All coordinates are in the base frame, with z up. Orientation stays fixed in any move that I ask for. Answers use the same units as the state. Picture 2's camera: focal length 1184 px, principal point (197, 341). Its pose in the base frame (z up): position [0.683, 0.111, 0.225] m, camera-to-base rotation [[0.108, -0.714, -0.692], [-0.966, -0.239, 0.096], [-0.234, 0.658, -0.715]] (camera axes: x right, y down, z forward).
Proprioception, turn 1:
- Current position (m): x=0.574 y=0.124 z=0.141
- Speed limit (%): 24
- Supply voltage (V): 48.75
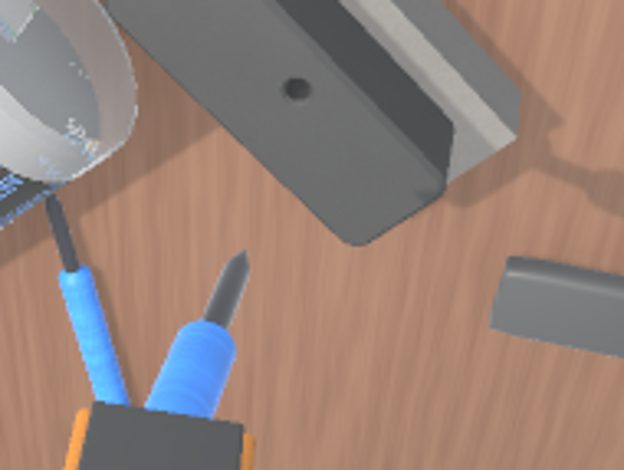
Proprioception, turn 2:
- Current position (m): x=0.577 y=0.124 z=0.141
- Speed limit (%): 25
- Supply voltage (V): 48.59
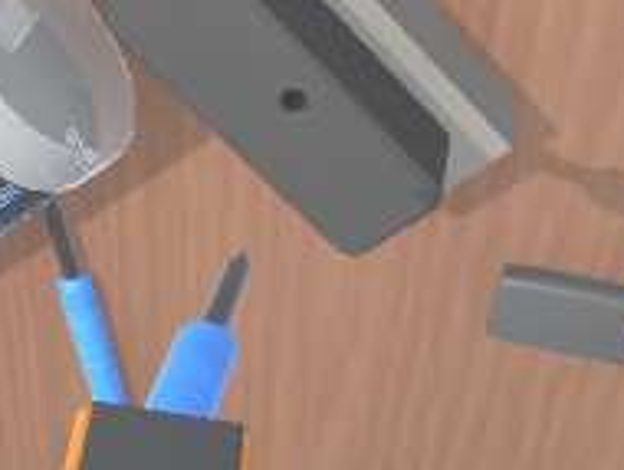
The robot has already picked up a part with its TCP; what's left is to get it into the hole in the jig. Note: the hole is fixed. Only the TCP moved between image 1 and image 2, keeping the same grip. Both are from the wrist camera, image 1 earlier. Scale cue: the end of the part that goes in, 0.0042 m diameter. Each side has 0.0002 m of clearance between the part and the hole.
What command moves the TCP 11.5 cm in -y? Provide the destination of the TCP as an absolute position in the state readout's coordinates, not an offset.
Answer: x=0.577 y=0.009 z=0.141
